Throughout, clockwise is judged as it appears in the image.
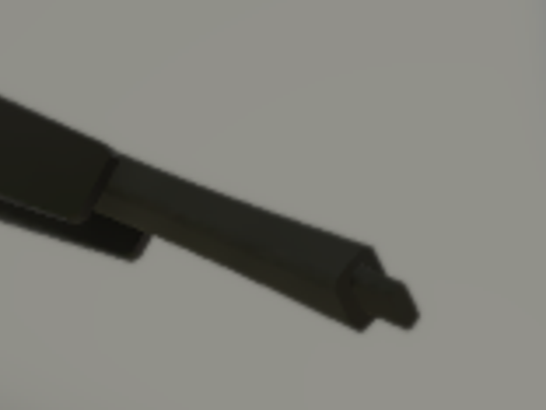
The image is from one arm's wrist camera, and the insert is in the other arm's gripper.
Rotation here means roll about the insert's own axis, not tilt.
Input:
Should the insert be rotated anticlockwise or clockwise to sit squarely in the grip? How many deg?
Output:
anticlockwise, 16.9°
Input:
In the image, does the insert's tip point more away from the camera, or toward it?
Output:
toward
